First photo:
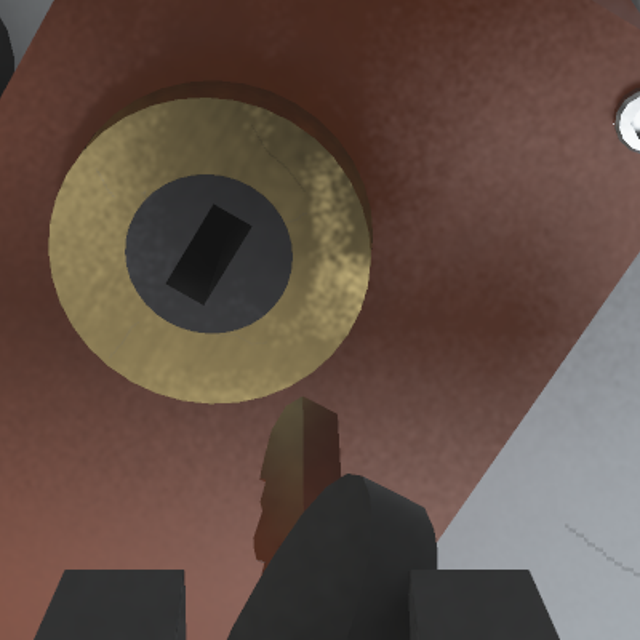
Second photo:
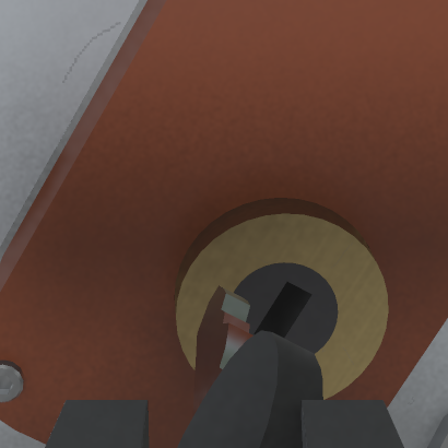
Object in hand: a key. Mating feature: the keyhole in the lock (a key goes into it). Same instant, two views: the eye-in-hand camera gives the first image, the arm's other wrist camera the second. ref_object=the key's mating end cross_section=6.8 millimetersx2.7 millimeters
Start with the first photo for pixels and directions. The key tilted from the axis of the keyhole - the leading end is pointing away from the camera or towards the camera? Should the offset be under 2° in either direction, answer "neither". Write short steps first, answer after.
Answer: Leading end at (295,426)
20 mm back along its center line: (295,574)
If it were straight, that would be at (272,576)
The difference has a component of 6.7 px towards the camera
At about 15.31 px/mm, that's 6.7 / 15.31 = 0.4 mm
Its rear end leans asin(0.4 / 20) = 1° that way, so its leading end points away from the camera
Final answer: neither
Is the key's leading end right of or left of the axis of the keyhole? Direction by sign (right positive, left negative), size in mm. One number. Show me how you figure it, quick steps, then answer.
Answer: Leading end at (295,426), keyhole at (208,254)
Gap along the axis ≈ 12.9 mm
Pushed straight in, it lands at (307,354)
Its miss has a component of 119.5 px right
Scale that way ≈ 13.06 px/mm
Offset = 119.5 / 13.06 = 9.2 mm
Final answer: +9.2
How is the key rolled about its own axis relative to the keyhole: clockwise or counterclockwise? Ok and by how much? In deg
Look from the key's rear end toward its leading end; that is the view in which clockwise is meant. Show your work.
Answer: Across its leading end, its midline runs from (278,418) to (312,435)
Matched to the keyhole, that would run from (278,417) to (312,435)
So it's rolled about 1° counterclockwise
Final answer: counterclockwise, 1°
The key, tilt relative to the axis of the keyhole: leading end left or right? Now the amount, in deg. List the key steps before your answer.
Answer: Leading end at (295,426)
20 mm back along its center line: (295,574)
If it were straight, that would be at (272,576)
The difference has a component of 22.2 px right
At about 17.27 px/mm, that's 22.2 / 17.27 = 1.3 mm
Its rear end leans asin(1.3 / 20) = 4° that way, so its leading end points left
Final answer: left, 4°
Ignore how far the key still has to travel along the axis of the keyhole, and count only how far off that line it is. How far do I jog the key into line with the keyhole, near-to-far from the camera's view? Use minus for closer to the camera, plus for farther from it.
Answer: -6.0 mm
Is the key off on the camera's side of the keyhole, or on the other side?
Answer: the other side
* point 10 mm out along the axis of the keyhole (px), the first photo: (191,302)
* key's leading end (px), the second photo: (225,299)
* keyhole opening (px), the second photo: (282,314)
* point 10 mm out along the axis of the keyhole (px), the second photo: (293,354)
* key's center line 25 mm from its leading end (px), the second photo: (225,431)
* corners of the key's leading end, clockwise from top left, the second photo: (218,285), (241,297), (232,313), (209,301)
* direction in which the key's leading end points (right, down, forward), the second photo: [0.00, -0.28, 0.96]
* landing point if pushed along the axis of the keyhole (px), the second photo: (217,251)
